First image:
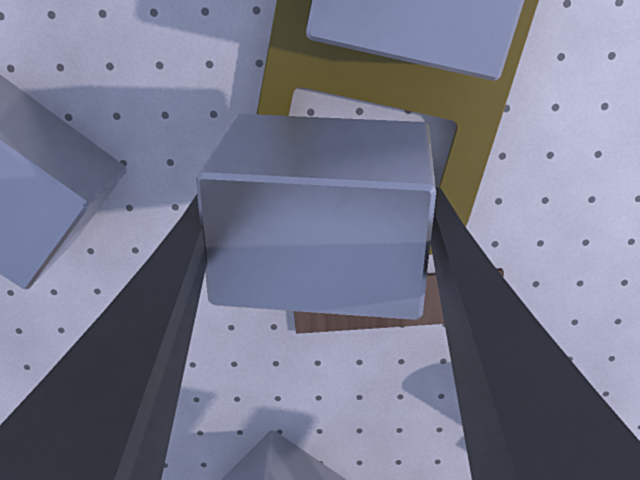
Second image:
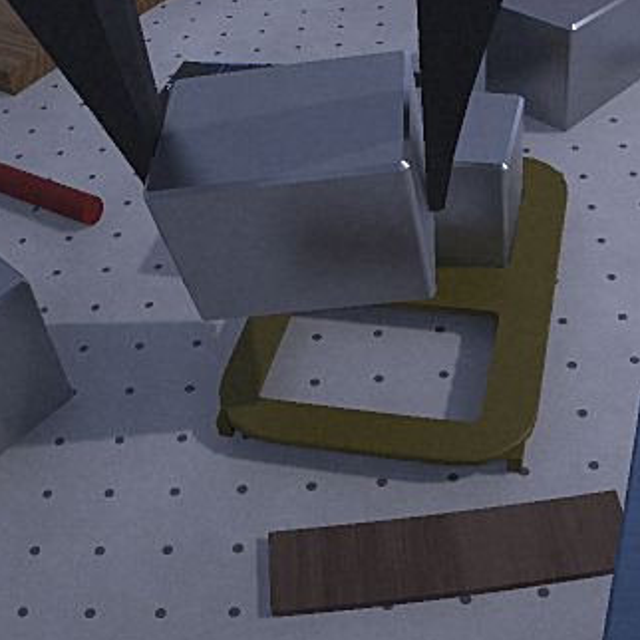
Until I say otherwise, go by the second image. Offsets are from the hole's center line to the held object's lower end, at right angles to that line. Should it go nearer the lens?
Yes
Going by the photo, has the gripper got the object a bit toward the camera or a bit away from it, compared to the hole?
A bit away from the camera, 4.0 mm.
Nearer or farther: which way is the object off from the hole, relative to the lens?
Farther
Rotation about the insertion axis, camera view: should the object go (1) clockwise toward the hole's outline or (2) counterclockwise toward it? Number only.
1
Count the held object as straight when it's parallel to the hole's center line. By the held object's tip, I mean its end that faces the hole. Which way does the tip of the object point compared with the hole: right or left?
Right
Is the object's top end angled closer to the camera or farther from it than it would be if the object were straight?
It's angled closer to the camera.
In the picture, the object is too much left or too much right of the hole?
Too much left
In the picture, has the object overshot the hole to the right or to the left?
It has overshot to the left.
